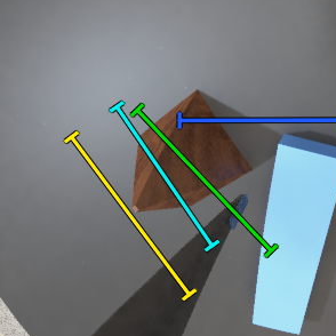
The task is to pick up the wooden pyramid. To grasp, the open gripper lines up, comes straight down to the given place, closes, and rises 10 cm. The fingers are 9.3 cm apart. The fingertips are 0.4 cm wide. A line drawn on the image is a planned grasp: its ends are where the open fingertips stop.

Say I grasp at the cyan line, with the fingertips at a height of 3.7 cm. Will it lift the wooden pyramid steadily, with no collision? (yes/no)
yes
